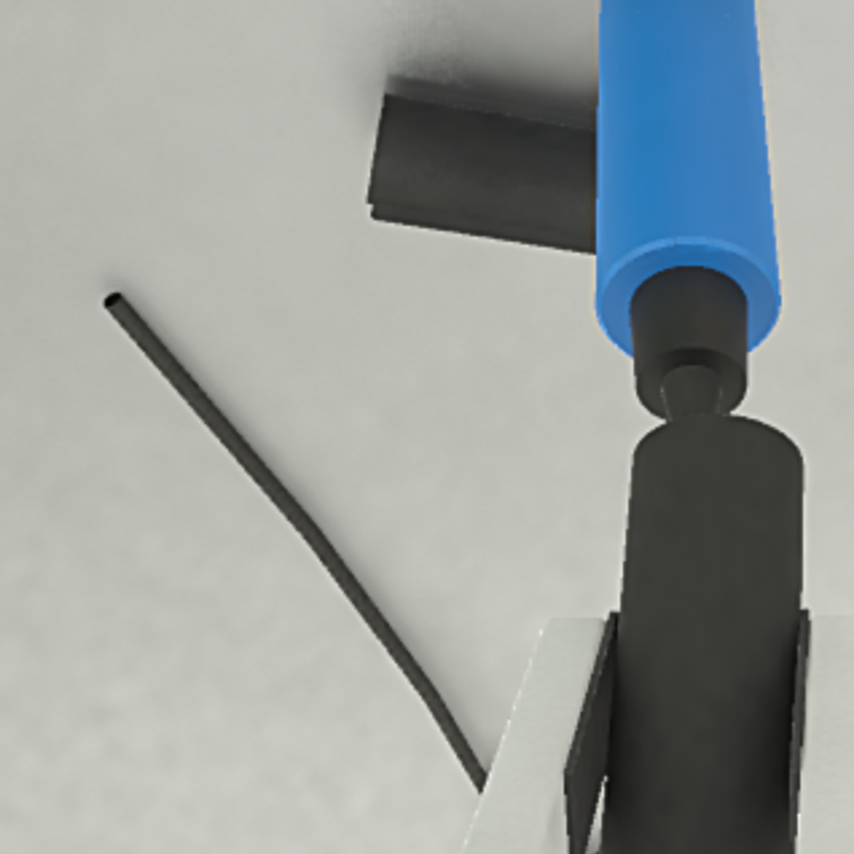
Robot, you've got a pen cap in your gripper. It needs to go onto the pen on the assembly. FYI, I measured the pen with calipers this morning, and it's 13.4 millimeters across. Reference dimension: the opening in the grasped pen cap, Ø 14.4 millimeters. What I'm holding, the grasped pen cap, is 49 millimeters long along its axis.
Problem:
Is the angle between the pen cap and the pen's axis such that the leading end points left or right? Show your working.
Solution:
Leading end at (718, 462)
30 mm back along its center line: (705, 730)
If it were straight, that would be at (730, 710)
The difference has a component of 26.5 px left
At about 10.94 px/mm, that's 26.5 / 10.94 = 2.4 mm
Its rear end leans asin(2.4 / 30) = 5° that way, so its leading end points right
=> Right
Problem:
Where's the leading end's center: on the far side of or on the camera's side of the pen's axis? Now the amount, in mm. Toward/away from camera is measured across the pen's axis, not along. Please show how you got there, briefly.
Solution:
Leading end at (718, 462), pen at (693, 442)
Gap along the axis ≈ 3.9 mm
Pushed straight on, it lands at (716, 434)
Its miss has a component of 7.2 px towards the camera
Scale that way ≈ 6.47 px/mm
Offset = 7.2 / 6.47 = 1.1 mm
=> 1.1 mm to the camera's side
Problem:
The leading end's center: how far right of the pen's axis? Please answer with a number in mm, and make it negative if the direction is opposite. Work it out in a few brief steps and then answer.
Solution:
Leading end at (718, 462), pen at (693, 442)
Gap along the axis ≈ 3.9 mm
Pushed straight on, it lands at (716, 434)
Its miss has a component of 23.4 px right
Scale that way ≈ 9.61 px/mm
Offset = 23.4 / 9.61 = 2.4 mm
=> 2.4
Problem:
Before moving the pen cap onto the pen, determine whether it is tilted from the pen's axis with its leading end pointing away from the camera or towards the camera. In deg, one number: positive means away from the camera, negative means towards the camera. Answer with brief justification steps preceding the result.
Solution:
Leading end at (718, 462)
30 mm back along its center line: (705, 730)
If it were straight, that would be at (730, 710)
The difference has a component of 22.1 px away from the camera
At about 6.27 px/mm, that's 22.1 / 6.27 = 3.5 mm
Its rear end leans asin(3.5 / 30) = 7° that way, so its leading end points towards the camera
=> -7
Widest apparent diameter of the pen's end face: 38 px
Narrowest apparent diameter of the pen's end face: 26 px
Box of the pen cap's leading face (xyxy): [633, 411, 803, 509]
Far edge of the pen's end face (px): (694, 455)
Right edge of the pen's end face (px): (712, 441)
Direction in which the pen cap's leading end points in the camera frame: [0.01, -0.76, 0.65]
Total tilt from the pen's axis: 8°
